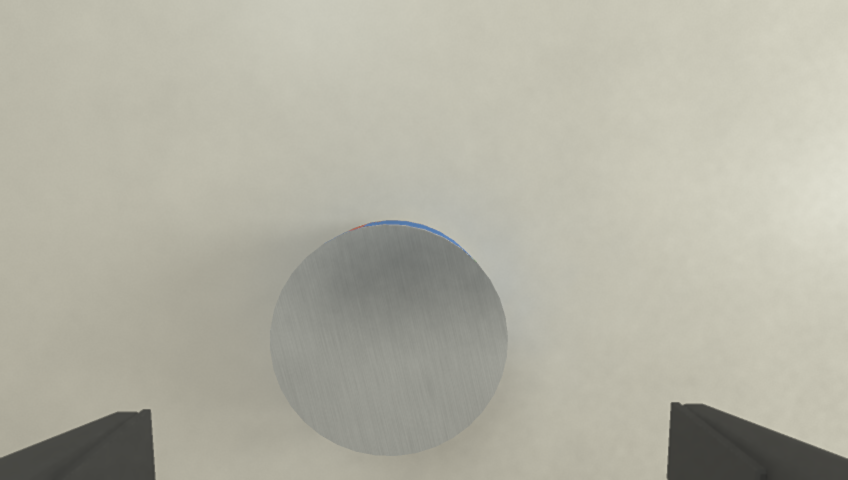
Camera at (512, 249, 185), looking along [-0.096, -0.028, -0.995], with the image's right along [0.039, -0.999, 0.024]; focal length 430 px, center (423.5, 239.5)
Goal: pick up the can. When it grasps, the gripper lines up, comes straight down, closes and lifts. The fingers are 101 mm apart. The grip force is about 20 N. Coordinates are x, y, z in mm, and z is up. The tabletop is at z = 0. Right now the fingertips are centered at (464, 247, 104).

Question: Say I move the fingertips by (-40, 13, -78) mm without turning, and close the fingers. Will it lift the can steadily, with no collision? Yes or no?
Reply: No

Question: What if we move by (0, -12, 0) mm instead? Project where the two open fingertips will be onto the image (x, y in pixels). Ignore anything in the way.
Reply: (219, 449) and (728, 441)

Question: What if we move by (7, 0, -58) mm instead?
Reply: (260, 326) and (566, 323)

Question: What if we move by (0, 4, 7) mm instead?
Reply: (105, 471) and (668, 462)

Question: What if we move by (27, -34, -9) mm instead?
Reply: (342, 306) and (809, 302)
